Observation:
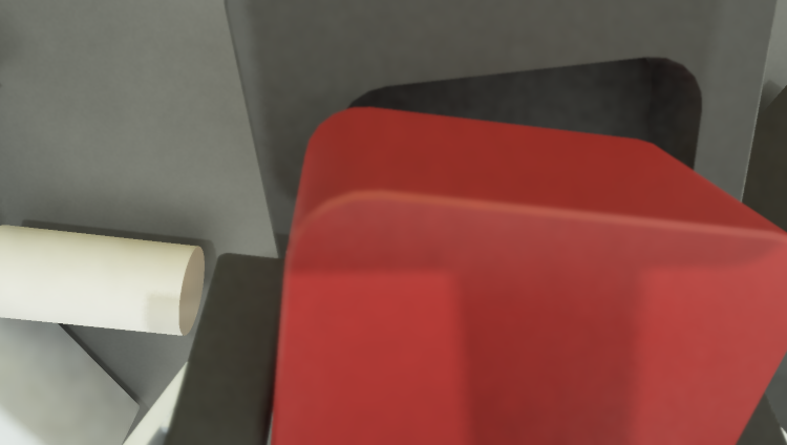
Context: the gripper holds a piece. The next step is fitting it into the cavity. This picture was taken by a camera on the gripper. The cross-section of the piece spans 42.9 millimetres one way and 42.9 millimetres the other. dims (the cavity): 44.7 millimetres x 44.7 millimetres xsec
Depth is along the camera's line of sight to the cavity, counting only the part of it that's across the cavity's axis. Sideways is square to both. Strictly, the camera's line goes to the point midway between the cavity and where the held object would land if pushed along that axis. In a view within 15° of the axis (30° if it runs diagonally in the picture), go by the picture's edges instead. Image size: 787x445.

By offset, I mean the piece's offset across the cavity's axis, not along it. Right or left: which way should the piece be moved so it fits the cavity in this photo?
right

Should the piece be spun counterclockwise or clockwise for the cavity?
Counterclockwise

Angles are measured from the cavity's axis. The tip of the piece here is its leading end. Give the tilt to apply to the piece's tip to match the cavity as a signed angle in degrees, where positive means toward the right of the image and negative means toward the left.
+2°

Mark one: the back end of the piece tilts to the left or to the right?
right

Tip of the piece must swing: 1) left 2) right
2
